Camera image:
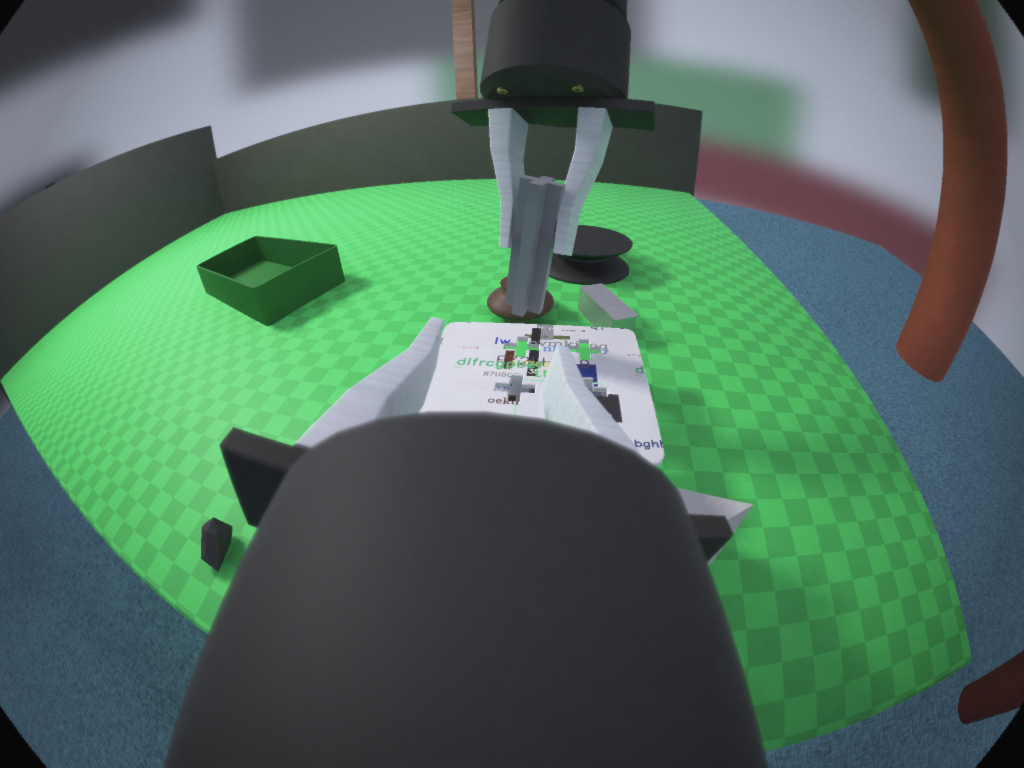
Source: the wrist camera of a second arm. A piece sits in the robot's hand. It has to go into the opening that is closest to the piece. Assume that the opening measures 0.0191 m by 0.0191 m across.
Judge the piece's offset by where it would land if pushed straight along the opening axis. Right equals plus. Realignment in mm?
-1.3 mm
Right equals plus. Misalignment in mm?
1.3 mm
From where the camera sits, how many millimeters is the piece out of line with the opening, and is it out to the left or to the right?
1.3 mm, to the right
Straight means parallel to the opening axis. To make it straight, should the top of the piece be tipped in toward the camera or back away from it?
It should be tipped 4 degrees back away from the camera.
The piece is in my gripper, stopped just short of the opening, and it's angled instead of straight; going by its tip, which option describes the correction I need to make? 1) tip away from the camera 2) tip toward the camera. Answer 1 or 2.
2
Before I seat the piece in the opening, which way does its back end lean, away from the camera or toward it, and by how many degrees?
Toward the camera, by 4 degrees.
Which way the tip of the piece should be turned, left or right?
It should be turned to the right.
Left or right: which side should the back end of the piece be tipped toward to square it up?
Left
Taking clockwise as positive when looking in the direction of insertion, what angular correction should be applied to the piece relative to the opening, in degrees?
-16°
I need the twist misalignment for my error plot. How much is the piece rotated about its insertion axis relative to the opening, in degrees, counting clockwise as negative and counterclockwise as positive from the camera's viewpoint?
-16°
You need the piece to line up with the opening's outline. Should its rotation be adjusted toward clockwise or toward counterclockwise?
It should be adjusted toward counterclockwise.
